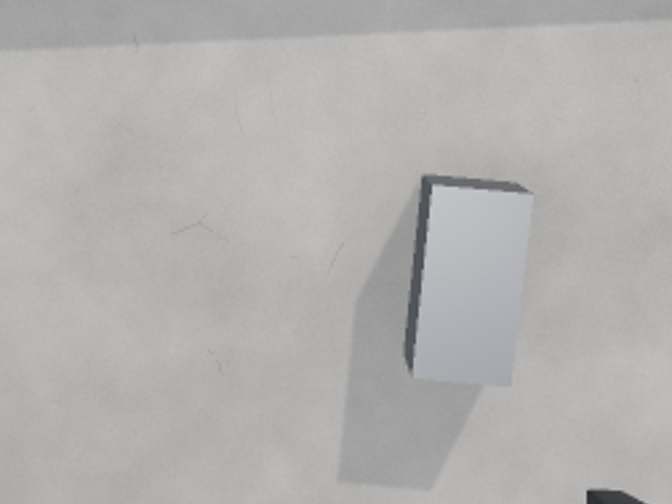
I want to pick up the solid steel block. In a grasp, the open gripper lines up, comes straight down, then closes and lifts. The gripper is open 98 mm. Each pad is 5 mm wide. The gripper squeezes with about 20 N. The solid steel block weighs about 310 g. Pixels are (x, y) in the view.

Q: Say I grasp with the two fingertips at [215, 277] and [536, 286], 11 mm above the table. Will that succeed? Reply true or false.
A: true
